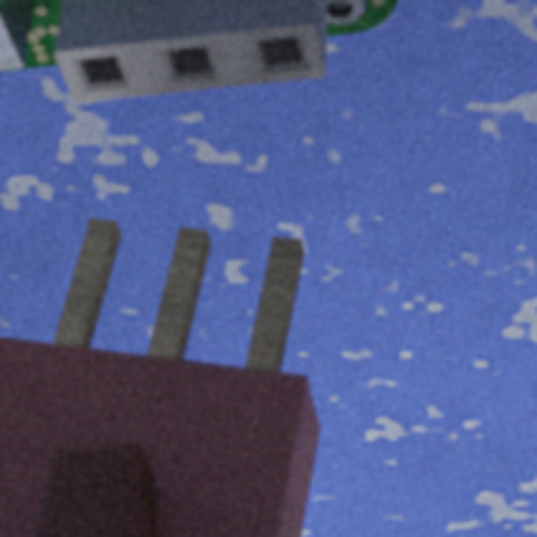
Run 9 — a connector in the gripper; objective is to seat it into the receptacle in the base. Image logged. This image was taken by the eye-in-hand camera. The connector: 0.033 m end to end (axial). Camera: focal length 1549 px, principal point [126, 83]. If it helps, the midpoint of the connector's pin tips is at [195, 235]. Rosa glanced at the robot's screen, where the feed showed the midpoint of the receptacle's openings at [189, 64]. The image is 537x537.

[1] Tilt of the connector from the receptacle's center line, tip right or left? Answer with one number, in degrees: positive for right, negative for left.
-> 9

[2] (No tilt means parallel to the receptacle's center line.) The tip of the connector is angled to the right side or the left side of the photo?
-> It is angled to the right side.

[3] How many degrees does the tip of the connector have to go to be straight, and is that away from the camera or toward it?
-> 5°, away from the camera

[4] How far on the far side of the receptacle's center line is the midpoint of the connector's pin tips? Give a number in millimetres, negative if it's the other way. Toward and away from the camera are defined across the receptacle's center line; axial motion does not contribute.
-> 6

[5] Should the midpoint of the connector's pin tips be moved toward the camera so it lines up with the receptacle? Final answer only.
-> Yes

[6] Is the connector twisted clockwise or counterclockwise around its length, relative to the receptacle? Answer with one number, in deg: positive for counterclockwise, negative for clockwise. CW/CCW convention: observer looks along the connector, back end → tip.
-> -3

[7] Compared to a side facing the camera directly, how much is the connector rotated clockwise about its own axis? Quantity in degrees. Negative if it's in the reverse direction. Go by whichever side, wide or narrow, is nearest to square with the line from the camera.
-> -17

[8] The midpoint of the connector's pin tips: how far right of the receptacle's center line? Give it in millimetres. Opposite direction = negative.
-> 2

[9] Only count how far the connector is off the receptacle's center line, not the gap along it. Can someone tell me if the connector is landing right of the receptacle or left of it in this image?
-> It's landing right of it.

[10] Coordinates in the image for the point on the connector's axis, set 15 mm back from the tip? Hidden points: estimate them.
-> [155, 397]

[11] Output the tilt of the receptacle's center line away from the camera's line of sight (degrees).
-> 49°

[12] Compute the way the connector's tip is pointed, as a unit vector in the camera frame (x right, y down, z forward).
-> [0.24, -0.79, 0.56]

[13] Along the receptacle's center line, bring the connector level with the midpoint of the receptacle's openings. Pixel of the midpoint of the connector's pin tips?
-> [204, 106]

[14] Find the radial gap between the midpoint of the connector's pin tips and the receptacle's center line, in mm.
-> 6 mm

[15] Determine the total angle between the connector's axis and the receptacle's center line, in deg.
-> 10°
